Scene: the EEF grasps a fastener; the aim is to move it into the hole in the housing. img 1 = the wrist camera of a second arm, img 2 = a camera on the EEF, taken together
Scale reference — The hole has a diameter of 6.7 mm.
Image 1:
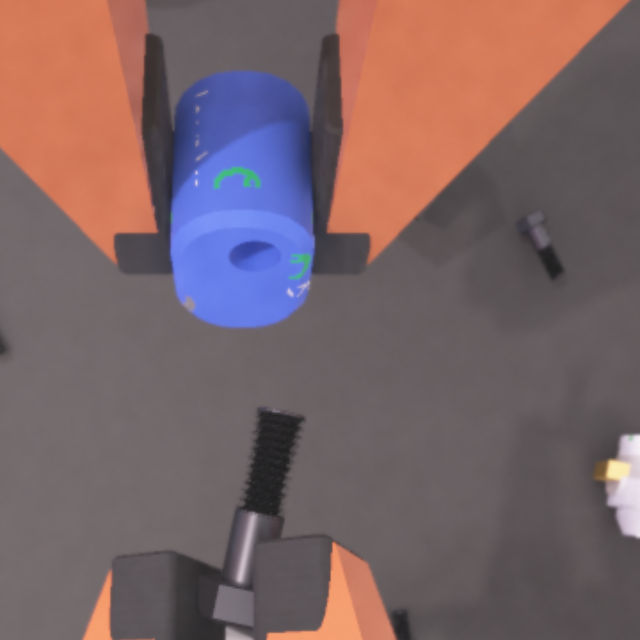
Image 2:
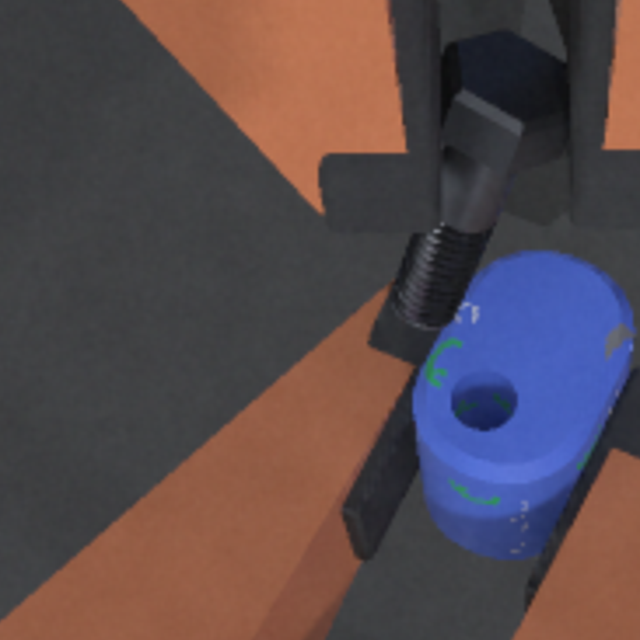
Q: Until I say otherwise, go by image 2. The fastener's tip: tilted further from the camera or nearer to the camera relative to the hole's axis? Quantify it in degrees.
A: Nearer, 10°
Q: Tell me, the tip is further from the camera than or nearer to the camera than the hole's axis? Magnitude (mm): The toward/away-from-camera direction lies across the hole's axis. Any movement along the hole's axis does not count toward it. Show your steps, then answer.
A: Image 2: tip at (423, 304), hole at (483, 400)
Image 1: tip at (281, 412), hole at (254, 256)
Let g be the gap along the axis, d the offset away from image 2's camera, and s the offset to the right in image 2
s ≈ -4.9 mm
In image 2 it looks 8.1 mm out along the axis: 0.47 g + 0.88 d + 0.03 s = 8.1
In image 1 it looks 16.7 mm out along the axis: 0.84 g + 0.49 d + 0.26 s = 16.7
Solving: g = 23.1 mm, d = -3.0 mm
Answer: Nearer, 3.0 mm
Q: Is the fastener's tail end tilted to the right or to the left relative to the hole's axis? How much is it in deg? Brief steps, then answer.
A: Tip at (423, 304)
20 mm back along its center line: (495, 123)
If it were straight, that would be at (407, 156)
The difference has a component of 90.5 px to the right
At about 13.74 px/mm, that's 90.5 / 13.74 = 6.6 mm
Its tail end leans asin(6.6 / 20) = 19° that way, so its tip points to the left
Answer: Right, 19°
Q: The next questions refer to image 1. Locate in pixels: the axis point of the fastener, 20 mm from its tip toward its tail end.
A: (245, 583)
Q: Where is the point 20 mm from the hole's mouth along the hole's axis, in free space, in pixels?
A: (255, 402)
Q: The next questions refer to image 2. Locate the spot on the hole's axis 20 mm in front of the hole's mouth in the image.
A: (479, 291)
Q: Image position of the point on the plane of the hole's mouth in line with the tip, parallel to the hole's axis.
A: (436, 430)
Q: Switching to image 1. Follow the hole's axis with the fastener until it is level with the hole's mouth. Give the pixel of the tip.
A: (279, 232)
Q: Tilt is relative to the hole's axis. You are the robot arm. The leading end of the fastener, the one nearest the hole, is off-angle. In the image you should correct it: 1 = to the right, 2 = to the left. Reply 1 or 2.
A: 2
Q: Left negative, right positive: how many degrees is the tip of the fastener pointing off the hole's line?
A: 13°
